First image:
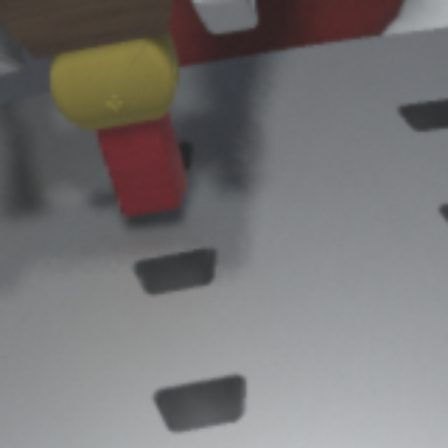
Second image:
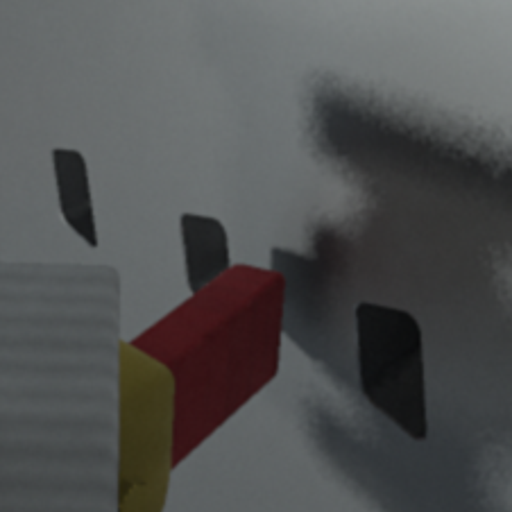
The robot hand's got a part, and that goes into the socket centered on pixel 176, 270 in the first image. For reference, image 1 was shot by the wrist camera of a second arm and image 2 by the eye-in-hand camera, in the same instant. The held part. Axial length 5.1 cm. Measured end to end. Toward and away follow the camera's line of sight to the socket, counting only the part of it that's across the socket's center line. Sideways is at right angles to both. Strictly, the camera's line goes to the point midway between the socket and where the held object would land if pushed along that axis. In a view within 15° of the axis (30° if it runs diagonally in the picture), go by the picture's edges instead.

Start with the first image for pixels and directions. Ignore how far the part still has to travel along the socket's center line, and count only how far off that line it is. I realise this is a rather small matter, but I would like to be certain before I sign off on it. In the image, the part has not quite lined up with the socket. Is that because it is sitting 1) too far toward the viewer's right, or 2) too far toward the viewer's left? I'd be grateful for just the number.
2

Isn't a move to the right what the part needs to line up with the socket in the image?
Yes

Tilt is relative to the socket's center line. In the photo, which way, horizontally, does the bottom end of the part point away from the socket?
Right

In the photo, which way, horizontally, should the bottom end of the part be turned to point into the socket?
Left

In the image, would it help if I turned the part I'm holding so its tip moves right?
No

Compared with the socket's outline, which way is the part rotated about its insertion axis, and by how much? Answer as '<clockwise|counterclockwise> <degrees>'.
clockwise 7

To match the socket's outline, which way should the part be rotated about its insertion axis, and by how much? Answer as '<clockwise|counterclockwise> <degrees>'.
counterclockwise 7

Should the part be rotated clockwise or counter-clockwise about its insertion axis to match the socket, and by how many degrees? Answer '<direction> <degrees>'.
counter-clockwise 7

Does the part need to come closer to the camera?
Yes.

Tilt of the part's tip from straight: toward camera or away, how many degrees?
Toward, 9°

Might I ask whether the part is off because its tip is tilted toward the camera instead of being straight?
Yes

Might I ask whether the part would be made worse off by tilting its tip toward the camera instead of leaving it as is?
Yes
